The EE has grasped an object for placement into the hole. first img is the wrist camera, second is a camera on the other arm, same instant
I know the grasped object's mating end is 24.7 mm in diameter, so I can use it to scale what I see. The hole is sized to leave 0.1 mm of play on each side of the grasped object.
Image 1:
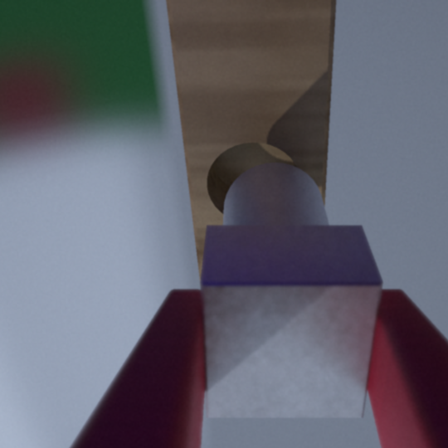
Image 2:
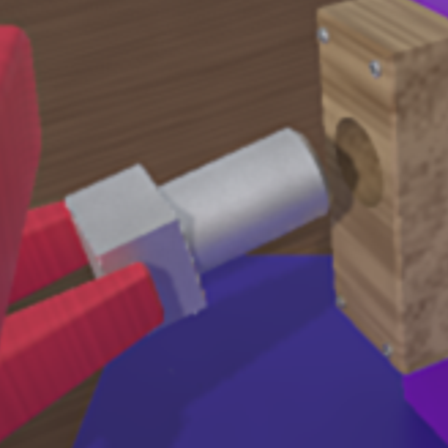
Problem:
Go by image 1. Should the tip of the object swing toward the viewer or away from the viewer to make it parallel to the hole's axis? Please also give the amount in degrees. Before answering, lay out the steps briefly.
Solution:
If it were straight, the object would be seen about 34° from end-on
It's seen about 24° from end-on
Its back end leans 34 - 24 = 10° toward the viewer, so its tip points away from the viewer
Answer: toward, 10°
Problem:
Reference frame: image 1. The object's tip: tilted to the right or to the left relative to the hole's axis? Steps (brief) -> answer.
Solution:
Tip at (273, 207)
50 mm back along its center line: (284, 317)
If it were straight, that would be at (273, 353)
The difference has a component of 9.4 px to the right
At about 5.3 px/mm, that's 9.4 / 5.3 = 1.8 mm
Its back end leans asin(1.8 / 50) = 2° that way, so its tip points to the left
Answer: left
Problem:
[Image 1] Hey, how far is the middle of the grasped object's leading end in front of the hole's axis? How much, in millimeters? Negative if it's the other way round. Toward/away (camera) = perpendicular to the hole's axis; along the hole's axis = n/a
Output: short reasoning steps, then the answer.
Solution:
Image 1: tip at (273, 207), hole at (253, 185)
Image 2: tip at (311, 168), hole at (358, 162)
Let g be the gap along the axis, d the offset away from image 1's camera, and s the offset to the right in image 1
s ≈ 5.1 mm
In image 1 it looks 5.2 mm out along the axis: 0.53 g + 0.85 d - 0.02 s = 5.2
In image 2 it looks 12.1 mm out along the axis: 0.91 g - 0.24 d + 0.35 s = 12.1
Solving: g = 11.1 mm, d = -0.7 mm
Answer: 0.7
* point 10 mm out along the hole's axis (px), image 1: (252, 206)
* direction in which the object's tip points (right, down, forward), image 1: [0.00, -0.55, 0.83]
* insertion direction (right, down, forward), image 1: [0.03, -0.69, 0.72]
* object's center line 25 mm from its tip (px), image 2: (227, 207)
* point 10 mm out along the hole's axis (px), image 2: (325, 173)
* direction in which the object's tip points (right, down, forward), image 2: [0.89, -0.39, 0.23]
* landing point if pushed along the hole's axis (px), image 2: (348, 156)
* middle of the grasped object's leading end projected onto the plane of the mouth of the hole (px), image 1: (273, 183)
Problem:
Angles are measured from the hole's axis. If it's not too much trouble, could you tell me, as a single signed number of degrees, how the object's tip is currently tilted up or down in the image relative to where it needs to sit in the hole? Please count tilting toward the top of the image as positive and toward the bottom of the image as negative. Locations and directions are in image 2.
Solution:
+7°
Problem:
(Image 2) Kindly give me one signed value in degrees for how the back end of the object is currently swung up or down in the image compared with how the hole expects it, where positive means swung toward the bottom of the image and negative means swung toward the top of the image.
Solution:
+7°
